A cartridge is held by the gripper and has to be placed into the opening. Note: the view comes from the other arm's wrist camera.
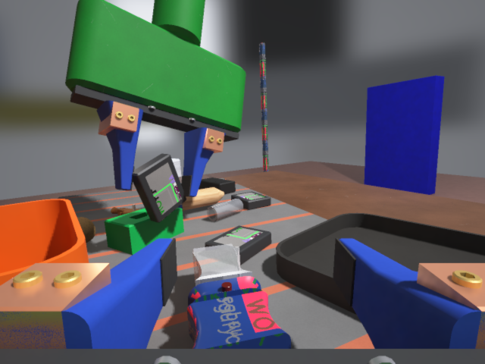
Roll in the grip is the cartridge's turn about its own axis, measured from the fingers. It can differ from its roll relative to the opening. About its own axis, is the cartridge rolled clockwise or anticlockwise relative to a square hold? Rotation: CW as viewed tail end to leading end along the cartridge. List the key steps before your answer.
Across its leading end, its midline runs from (155, 221) to (182, 199)
Square in the fingers, that would run from (152, 219) to (186, 201)
So it's rolled about 22° anticlockwise
Final answer: anticlockwise
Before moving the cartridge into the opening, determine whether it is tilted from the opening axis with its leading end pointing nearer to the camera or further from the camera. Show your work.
If it were straight, the cartridge would be seen about 75° from end-on
It's seen about 60° from end-on
Its tail end leans 75 - 60 = 15° nearer to the camera, so its leading end points further from the camera
Final answer: further
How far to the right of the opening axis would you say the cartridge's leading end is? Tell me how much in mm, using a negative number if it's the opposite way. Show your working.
Leading end at (169, 210), opening at (149, 212)
Gap along the axis ≈ 6.0 mm
Pushed straight in, it lands at (170, 217)
Its miss has a component of 20.6 px to the right
Scale that way ≈ 1.2 px/mm
Offset = 20.6 / 1.2 = 17.2 mm
Final answer: 17.2
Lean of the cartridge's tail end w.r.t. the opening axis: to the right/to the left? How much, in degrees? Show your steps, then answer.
Leading end at (169, 210)
30 mm back along its center line: (157, 179)
If it were straight, that would be at (166, 175)
The difference has a component of 9.9 px to the left
At about 1.29 px/mm, that's 9.9 / 1.29 = 7.7 mm
Its tail end leans asin(7.7 / 30) = 15° that way, so its leading end points to the right
Final answer: left, 15°
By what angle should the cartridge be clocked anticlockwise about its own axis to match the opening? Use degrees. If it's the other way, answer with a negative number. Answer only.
2
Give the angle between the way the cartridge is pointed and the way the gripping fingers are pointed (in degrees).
38°
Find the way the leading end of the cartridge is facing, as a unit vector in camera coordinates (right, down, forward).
[0.21, 0.85, 0.48]
